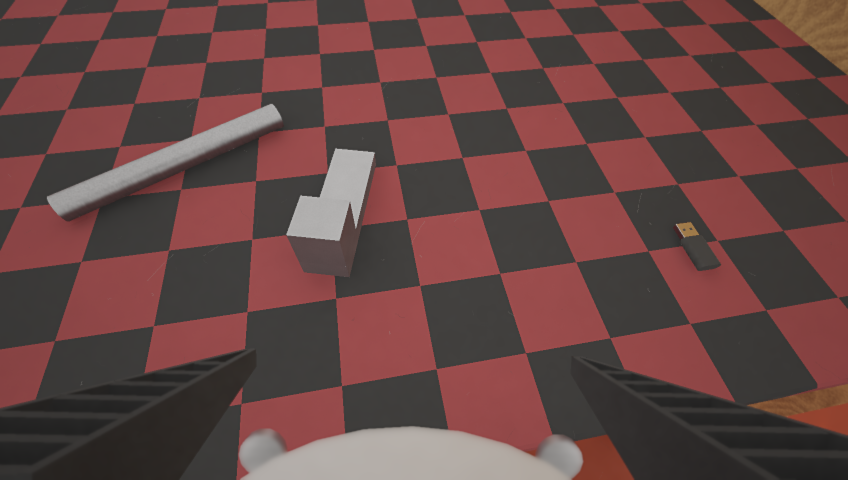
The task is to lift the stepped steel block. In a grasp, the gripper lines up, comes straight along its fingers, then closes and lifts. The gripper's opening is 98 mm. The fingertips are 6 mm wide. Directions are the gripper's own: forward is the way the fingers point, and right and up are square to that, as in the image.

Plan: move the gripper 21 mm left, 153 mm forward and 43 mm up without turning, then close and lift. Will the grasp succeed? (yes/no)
no

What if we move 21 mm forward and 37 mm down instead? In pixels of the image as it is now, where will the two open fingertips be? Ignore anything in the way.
[281, 429] and [542, 435]

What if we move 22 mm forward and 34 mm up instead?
[279, 239] and [554, 247]
